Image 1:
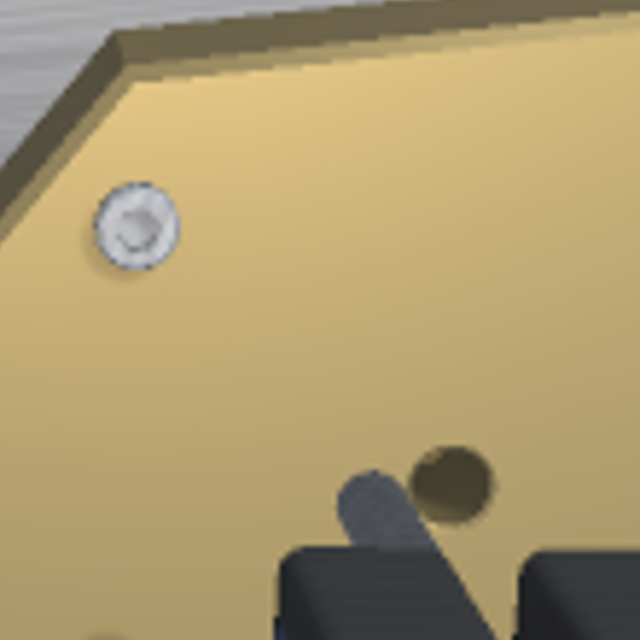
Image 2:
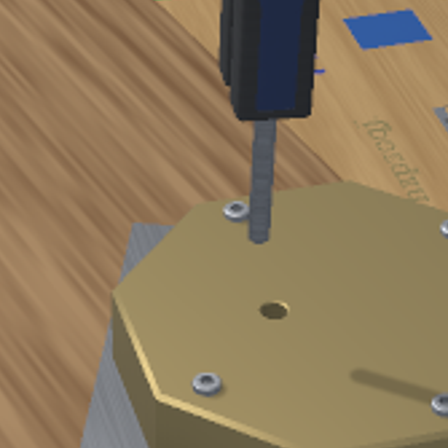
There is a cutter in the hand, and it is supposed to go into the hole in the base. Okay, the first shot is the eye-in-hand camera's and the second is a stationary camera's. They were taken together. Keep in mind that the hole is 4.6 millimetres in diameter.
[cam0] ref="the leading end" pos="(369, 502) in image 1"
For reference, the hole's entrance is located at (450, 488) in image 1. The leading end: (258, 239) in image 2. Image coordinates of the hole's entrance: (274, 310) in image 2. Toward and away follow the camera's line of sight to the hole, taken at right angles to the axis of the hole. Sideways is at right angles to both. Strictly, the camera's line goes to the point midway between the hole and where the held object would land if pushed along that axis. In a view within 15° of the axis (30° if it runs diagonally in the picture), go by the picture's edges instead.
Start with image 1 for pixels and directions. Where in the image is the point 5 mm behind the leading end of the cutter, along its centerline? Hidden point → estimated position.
(387, 532)
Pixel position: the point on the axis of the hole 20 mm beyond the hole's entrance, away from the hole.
(508, 596)
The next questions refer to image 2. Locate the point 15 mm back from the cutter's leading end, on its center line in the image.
(263, 156)
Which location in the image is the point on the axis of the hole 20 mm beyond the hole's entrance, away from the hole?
(280, 212)
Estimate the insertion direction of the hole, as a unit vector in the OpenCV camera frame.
[-0.01, 0.69, 0.73]
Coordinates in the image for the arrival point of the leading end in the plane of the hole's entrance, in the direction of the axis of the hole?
(253, 339)
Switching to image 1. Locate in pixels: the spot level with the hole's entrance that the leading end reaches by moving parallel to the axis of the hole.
(324, 401)
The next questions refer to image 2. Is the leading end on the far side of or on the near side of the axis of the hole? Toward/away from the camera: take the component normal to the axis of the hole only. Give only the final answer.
Near side
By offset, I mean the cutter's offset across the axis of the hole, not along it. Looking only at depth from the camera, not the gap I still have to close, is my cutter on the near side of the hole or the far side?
It's on the near side.
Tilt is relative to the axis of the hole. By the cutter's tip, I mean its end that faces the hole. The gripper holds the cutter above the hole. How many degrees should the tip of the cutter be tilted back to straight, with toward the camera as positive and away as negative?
-2.8°
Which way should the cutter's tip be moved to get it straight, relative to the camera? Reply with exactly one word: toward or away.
away
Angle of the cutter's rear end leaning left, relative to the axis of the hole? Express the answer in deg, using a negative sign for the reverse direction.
-0.4
